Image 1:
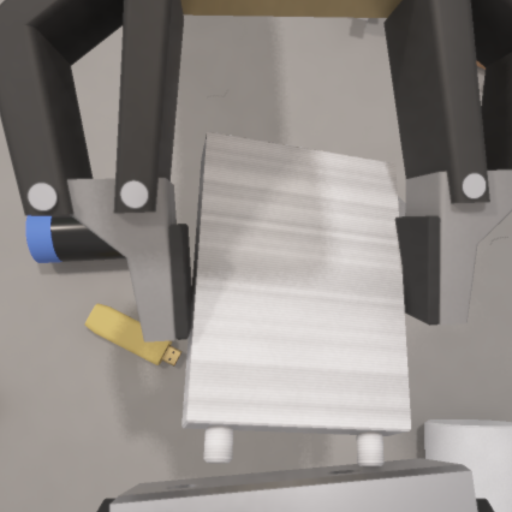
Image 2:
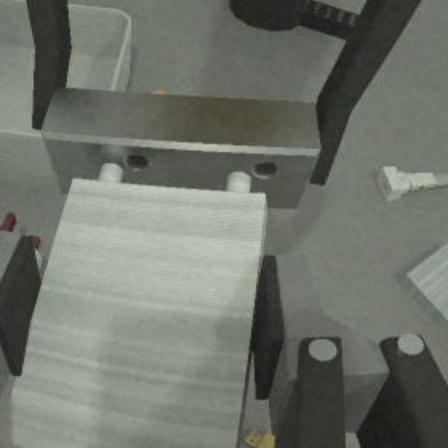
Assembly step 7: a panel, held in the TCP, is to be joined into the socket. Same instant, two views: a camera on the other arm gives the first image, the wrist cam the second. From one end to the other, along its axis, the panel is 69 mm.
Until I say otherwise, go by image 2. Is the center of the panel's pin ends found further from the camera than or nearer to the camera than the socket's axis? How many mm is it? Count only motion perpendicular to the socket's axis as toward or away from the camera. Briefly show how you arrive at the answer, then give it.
Image 2: tip at [174, 172], socket at [201, 167]
Image 1: tip at [297, 464], socket at [265, 479]
Let g be the gap along the axis, d the offset away from image 2's camera, and s the offset to the right in image 2
s ≈ -6.3 mm
In image 2 it looks 1.4 mm out along the axis: 0.82 g + 0.57 d + 0.02 s = 1.4
In image 1 it looks 2.2 mm out along the axis: 1.0 g + 0.09 d = 2.2
Solving: g = 2.3 mm, d = -0.6 mm
Final answer: Nearer, 0.6 mm

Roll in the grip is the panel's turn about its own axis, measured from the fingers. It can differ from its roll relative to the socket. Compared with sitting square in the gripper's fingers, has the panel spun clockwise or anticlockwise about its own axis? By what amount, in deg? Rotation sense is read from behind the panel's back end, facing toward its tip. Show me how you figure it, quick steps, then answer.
Across its tip, its midline runs from [103, 166] to [250, 176]
Square in the fingers, that would run from [100, 160] to [250, 182]
So it's rolled about 10° anticlockwise
Final answer: Anticlockwise, 10 deg

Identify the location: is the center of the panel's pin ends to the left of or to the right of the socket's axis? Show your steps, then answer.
Tip at [174, 172], socket at [201, 167]
Gap along the axis ≈ 2.2 mm
Pushed straight in, it lands at [175, 164]
Its miss has a component of 26.5 px to the left
Scale that way ≈ 4.17 px/mm
Offset = 26.5 / 4.17 = 6.4 mm
Final answer: Left

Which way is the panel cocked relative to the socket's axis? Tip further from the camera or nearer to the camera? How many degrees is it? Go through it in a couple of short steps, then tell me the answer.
If it were straight, the panel would be seen about 56° from end-on
It's seen about 62° from end-on
Its back end leans 62 - 56 = 6° further from the camera, so its tip points nearer to the camera
Final answer: Nearer, 6 deg

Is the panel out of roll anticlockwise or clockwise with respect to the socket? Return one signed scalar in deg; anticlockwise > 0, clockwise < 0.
9

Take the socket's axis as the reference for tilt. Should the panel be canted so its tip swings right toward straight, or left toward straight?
Left
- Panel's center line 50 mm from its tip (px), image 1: [298, 233]
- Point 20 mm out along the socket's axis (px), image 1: [258, 375]
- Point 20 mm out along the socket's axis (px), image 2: [197, 241]
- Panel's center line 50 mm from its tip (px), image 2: [132, 383]
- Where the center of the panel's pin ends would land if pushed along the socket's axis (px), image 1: [297, 476]

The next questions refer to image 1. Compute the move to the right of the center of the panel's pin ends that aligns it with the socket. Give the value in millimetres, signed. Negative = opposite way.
-6.4

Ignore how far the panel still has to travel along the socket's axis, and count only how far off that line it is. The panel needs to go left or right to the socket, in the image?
Left
